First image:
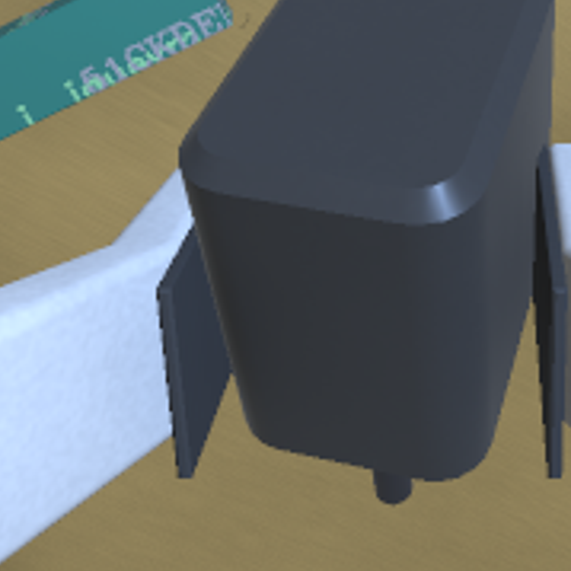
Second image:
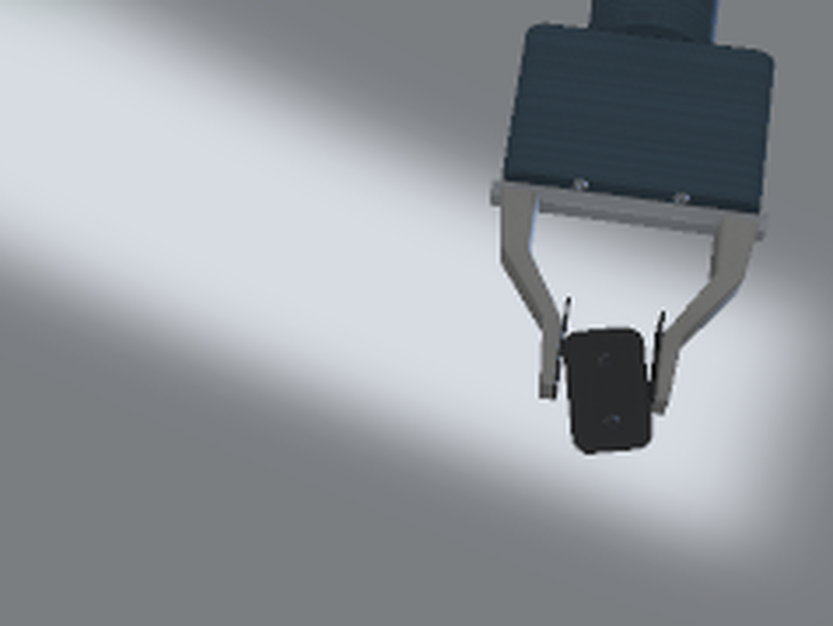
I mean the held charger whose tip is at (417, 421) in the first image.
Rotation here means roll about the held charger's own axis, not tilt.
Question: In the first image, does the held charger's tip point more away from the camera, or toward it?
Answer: away
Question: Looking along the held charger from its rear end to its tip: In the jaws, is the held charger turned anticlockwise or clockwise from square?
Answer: clockwise
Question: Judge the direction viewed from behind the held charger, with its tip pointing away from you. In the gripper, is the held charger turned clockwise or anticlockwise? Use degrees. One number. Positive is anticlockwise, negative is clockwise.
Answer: -14
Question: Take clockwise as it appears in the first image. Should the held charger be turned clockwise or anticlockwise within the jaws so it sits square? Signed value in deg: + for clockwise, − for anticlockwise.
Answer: -14
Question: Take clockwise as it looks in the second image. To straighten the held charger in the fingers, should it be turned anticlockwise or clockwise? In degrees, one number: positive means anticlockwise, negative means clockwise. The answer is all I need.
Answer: -14
